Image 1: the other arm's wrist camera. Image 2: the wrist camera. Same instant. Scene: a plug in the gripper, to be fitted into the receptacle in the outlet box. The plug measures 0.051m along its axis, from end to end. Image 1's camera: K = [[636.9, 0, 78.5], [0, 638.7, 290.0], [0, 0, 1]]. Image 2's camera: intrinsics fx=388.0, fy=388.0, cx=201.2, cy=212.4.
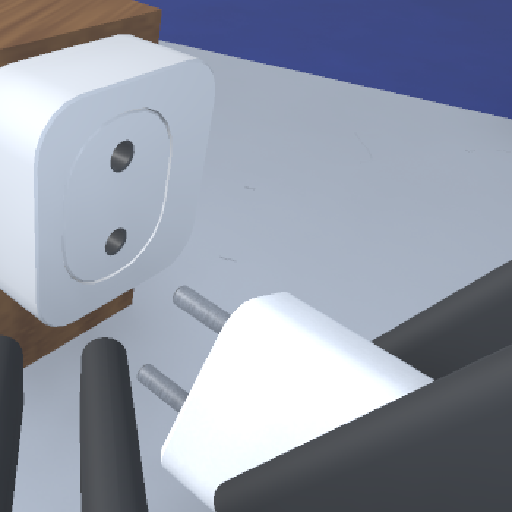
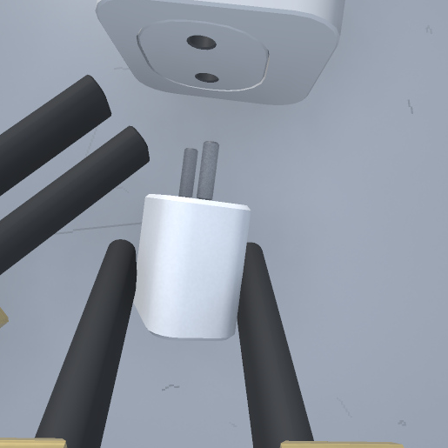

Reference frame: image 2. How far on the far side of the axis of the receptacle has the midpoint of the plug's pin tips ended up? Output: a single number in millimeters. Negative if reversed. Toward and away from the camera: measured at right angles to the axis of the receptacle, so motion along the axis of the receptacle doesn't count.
24.1

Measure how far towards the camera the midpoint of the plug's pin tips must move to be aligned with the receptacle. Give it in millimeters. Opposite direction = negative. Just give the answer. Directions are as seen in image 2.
24.1

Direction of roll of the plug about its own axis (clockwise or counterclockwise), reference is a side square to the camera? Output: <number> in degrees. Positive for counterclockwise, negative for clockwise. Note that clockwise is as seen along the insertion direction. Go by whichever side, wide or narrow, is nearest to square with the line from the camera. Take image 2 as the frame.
-17

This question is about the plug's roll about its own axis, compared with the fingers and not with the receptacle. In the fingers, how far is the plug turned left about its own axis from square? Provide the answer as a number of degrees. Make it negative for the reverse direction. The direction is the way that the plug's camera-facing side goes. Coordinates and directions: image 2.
-17

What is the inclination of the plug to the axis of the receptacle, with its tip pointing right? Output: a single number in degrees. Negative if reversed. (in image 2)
-1

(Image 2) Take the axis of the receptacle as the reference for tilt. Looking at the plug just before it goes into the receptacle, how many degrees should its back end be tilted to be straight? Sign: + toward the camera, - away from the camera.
+3°

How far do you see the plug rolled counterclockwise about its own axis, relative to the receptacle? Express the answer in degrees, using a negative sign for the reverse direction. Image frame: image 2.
-23

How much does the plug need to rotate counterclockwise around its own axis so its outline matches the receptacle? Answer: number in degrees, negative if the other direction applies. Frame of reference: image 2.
23

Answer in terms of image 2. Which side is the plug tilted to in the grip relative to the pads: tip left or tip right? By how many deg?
6° right

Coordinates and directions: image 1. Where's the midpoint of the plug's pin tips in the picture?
(159, 333)

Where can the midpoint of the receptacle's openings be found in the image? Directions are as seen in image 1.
(119, 201)

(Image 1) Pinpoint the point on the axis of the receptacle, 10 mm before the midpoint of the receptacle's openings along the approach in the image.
(157, 222)

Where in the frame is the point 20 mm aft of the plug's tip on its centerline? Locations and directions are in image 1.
(239, 391)

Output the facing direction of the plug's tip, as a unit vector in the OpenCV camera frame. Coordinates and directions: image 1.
[-0.68, -0.51, 0.53]

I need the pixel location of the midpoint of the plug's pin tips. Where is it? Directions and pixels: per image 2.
(200, 145)

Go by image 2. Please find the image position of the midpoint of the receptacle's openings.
(204, 62)

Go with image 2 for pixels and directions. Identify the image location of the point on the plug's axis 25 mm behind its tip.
(189, 230)

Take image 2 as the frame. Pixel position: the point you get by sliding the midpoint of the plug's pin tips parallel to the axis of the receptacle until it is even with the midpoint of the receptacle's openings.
(207, 96)

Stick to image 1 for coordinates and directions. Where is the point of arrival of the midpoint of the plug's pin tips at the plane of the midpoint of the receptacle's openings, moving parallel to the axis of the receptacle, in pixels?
(110, 298)
